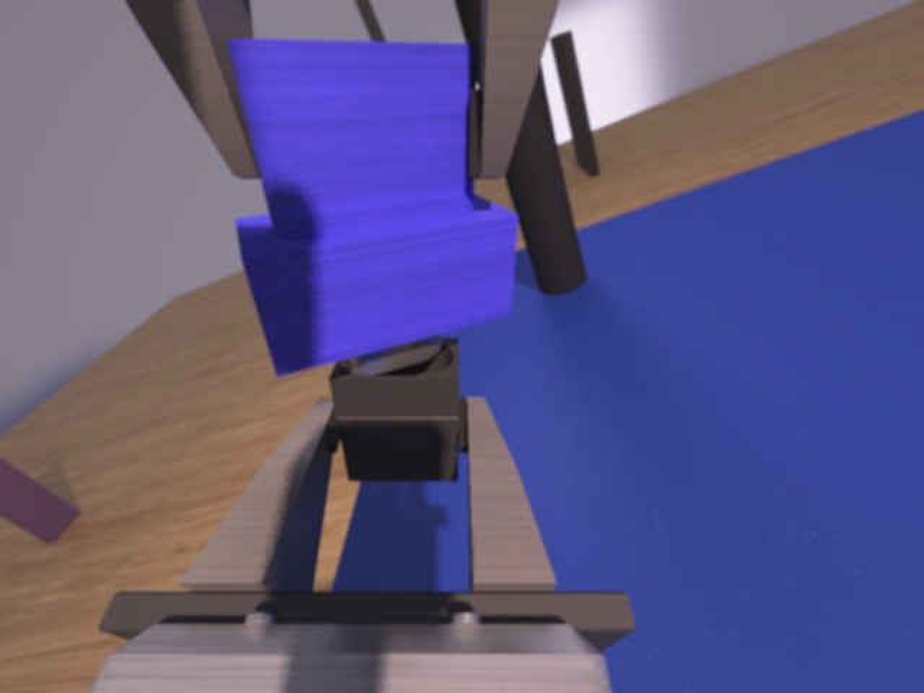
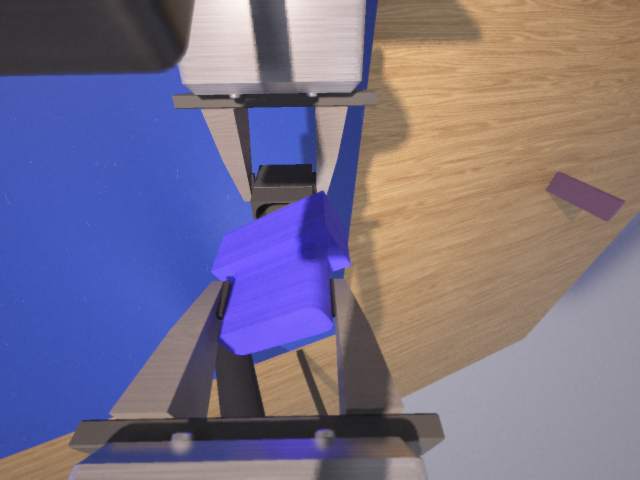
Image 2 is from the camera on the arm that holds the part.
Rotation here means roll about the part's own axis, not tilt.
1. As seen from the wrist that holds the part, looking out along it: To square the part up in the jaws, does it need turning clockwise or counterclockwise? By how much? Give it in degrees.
clockwise, 27°
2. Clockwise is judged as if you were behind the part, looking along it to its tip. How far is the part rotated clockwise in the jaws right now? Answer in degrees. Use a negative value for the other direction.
-27
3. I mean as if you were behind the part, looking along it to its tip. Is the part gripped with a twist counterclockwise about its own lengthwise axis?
yes
